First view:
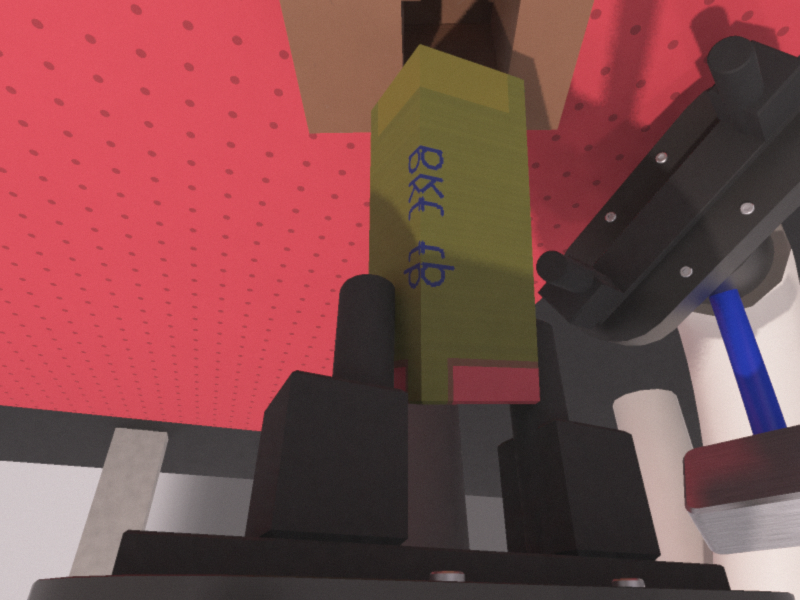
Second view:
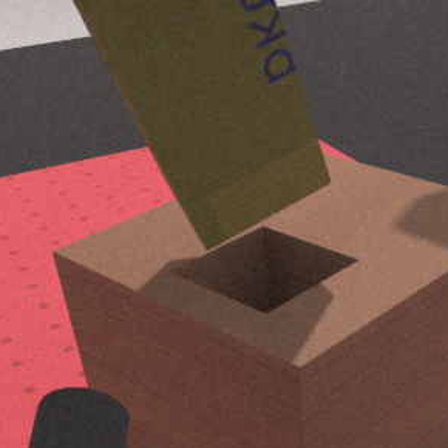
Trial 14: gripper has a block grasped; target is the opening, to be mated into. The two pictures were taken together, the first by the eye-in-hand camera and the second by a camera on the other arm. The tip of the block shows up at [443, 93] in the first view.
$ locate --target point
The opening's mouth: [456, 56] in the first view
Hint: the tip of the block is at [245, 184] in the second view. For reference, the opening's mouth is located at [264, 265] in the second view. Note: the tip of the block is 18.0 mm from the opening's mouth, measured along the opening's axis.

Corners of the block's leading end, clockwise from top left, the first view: [420, 44], [519, 78], [460, 130], [374, 107]
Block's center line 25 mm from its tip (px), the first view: [444, 180]
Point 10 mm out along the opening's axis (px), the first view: [458, 77]
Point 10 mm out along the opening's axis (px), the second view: [261, 224]
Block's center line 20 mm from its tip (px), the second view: [211, 103]
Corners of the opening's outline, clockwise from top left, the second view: [168, 271], [263, 226], [359, 260], [265, 313]
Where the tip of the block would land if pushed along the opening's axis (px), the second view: [252, 259]
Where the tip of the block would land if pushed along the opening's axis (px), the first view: [441, 54]
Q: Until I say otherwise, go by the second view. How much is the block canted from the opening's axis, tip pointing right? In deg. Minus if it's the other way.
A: 16
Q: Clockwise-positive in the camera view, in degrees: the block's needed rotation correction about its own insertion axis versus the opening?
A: -27°
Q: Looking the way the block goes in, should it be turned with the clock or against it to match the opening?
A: Against it
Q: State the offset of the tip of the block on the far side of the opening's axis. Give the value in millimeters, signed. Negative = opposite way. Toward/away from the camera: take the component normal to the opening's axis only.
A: 3.7
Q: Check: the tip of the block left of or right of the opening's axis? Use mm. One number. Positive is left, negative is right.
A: 2.8
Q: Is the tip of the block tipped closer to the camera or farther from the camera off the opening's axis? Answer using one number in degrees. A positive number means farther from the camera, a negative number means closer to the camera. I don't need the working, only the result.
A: 15
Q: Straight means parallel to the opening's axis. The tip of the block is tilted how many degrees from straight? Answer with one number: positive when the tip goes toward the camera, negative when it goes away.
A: -15°
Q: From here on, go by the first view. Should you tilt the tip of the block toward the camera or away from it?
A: away
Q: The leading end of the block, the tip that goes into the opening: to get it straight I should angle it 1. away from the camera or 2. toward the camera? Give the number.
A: 1
